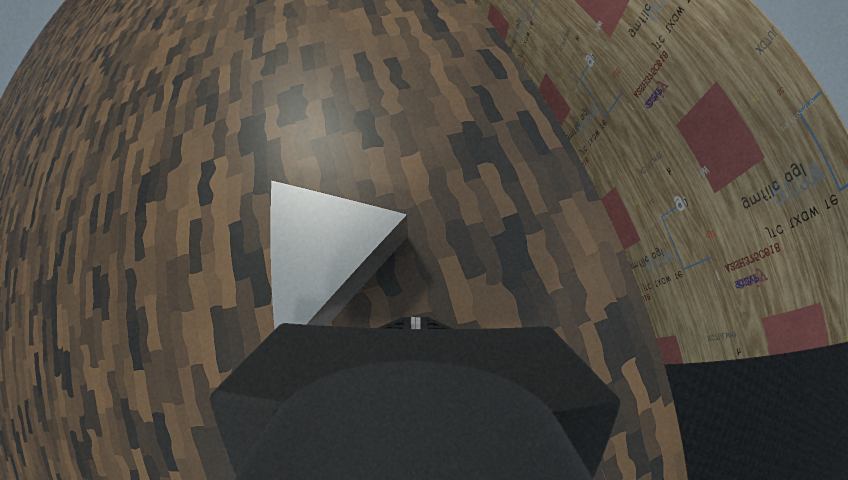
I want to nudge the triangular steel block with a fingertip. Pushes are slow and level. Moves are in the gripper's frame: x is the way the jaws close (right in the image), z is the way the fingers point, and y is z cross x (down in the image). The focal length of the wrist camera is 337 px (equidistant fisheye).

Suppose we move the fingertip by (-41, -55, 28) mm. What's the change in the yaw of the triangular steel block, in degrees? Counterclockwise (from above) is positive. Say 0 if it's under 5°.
40

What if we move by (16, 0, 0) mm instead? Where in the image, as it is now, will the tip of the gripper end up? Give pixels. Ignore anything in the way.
(449, 321)

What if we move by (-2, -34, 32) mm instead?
(412, 243)

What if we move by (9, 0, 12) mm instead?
(433, 313)
